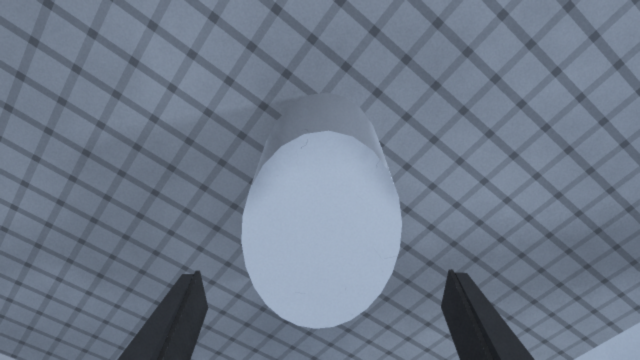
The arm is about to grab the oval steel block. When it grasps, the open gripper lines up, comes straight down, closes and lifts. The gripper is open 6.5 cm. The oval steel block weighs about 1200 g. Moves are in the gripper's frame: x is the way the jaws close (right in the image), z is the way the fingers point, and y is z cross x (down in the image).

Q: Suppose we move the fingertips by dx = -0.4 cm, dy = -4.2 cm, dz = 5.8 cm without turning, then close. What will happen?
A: It slips out as the fingers close.

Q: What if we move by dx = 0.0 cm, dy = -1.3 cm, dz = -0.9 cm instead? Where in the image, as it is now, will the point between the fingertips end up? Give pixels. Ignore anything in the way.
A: (324, 276)

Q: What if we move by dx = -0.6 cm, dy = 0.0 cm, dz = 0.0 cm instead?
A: (301, 288)

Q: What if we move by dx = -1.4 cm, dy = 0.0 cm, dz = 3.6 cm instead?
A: (285, 213)

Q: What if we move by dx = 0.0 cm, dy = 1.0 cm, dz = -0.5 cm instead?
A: (324, 330)

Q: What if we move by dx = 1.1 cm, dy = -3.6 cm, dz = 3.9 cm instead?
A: (357, 112)

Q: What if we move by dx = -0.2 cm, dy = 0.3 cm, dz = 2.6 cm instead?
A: (316, 236)
